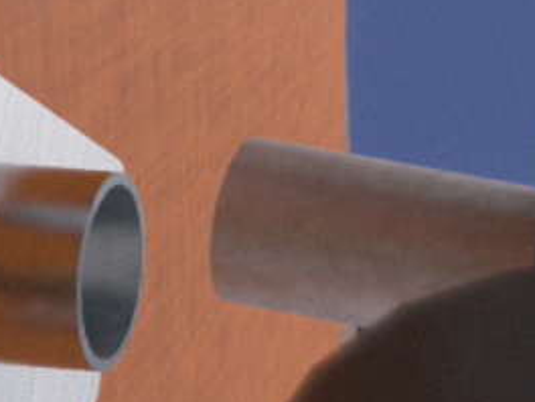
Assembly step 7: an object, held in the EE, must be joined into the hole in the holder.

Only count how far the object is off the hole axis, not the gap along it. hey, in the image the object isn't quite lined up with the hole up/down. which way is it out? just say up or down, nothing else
up

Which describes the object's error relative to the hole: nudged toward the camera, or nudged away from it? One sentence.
It's nudged toward the camera.

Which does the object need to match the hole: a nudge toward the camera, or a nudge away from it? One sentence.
It needs a nudge away from the camera.

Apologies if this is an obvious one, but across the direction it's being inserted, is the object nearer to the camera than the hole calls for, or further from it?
nearer

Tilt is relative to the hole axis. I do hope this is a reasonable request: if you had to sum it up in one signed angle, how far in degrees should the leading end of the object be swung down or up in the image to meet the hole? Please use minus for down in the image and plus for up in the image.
-6°

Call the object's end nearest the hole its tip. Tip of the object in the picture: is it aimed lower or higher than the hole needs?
higher

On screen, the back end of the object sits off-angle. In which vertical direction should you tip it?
Up

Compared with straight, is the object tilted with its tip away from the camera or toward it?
It's tilted with its tip away from the camera.

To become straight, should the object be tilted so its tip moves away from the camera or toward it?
It should be tilted so its tip moves toward the camera.
